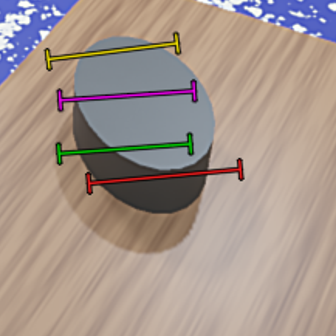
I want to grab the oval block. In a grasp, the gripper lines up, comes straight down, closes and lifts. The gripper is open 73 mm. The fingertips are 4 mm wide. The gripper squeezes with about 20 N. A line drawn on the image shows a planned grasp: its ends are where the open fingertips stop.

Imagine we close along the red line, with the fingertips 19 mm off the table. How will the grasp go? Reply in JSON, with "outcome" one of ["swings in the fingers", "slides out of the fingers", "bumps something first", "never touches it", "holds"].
{"outcome": "slides out of the fingers"}
